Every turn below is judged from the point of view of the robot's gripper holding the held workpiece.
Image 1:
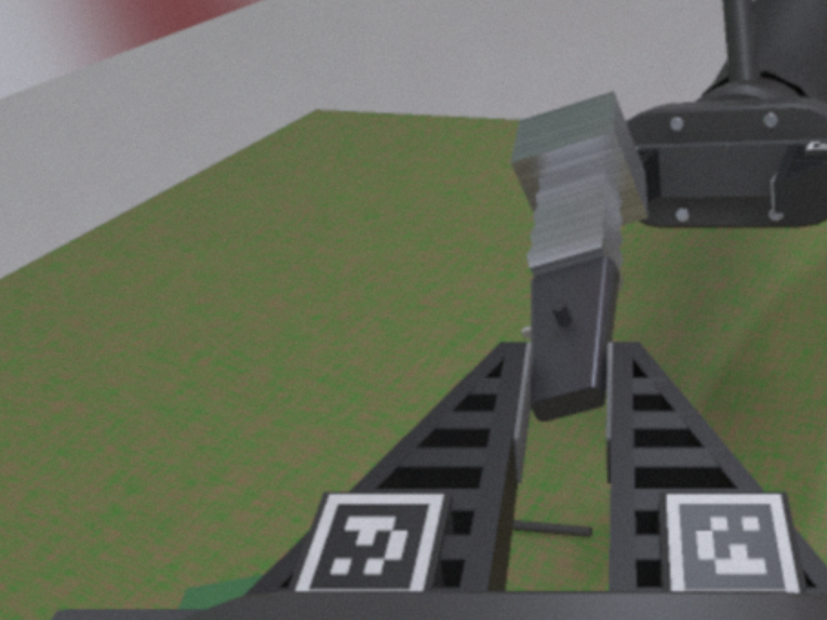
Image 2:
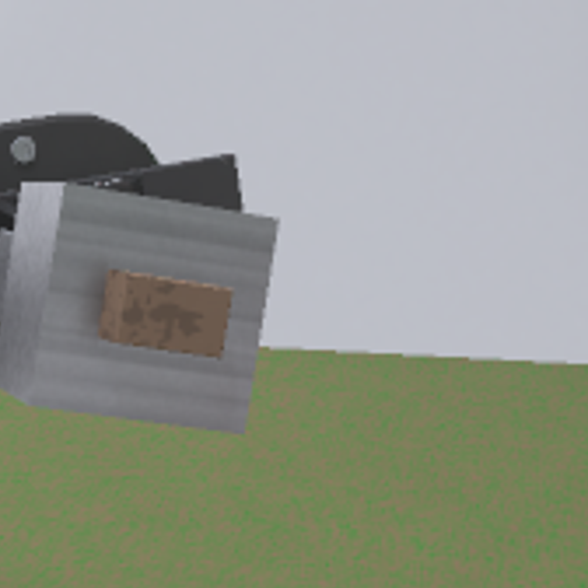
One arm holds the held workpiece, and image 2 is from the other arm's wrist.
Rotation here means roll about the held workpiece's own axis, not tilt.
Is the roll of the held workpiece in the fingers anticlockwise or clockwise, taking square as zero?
anticlockwise

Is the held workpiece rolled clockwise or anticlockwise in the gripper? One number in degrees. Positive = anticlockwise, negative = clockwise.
+19
